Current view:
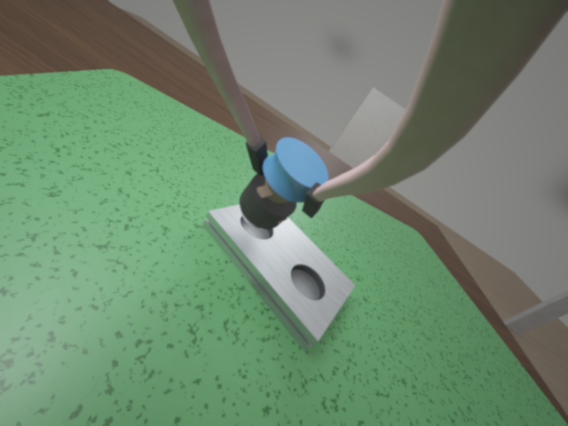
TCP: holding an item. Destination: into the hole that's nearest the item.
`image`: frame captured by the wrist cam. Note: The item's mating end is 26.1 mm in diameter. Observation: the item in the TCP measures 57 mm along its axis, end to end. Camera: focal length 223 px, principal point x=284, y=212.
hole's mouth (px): x=257, y=225
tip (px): x=256, y=213
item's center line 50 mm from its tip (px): x=296, y=169
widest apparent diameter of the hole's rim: 35 px
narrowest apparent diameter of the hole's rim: 21 px
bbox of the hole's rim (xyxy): [241, 213, 272, 238]
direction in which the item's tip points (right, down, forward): [-0.53, 0.49, 0.69]
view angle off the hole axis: 53.7 degrees
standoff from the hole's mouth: 12.3 mm
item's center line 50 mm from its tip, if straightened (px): x=292, y=154
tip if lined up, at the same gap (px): x=264, y=214
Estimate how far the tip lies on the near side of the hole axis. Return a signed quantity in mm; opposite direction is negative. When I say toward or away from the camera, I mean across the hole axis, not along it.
4.5
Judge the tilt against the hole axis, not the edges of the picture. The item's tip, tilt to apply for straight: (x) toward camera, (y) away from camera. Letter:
x
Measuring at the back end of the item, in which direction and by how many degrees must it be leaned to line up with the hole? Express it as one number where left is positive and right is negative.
+7.9°
